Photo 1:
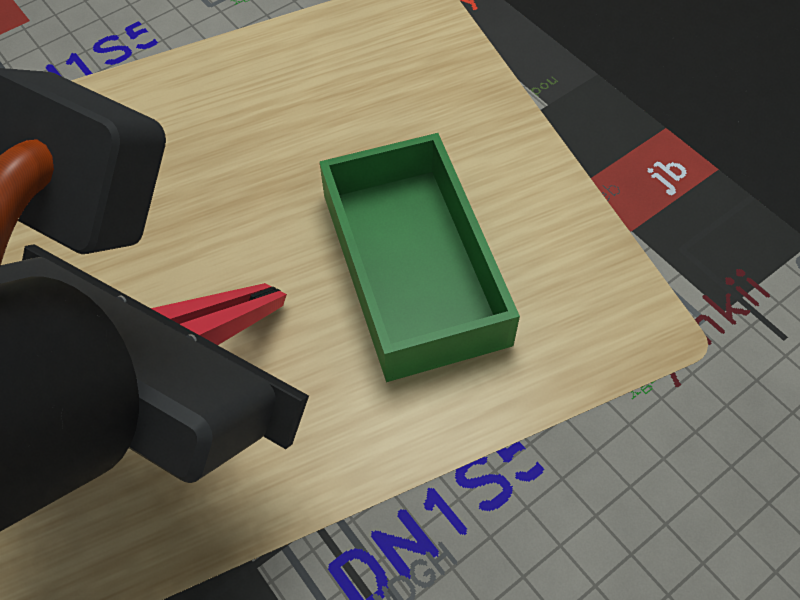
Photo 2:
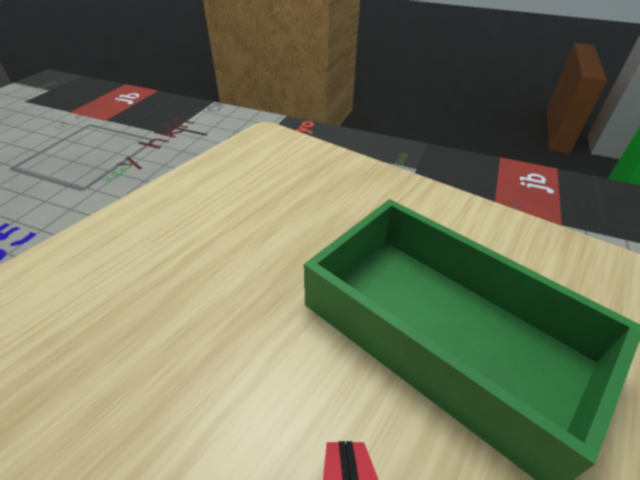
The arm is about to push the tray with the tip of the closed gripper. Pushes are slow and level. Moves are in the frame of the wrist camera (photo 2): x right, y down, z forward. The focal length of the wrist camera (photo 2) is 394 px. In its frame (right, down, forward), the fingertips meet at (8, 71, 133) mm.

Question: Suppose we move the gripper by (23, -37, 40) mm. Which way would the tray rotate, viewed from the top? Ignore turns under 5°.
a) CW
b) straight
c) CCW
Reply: a

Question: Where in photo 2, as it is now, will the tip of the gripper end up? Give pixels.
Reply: (392, 316)

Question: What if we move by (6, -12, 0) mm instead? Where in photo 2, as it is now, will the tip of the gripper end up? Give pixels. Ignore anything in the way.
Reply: (362, 414)

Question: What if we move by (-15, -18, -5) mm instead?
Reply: (300, 403)
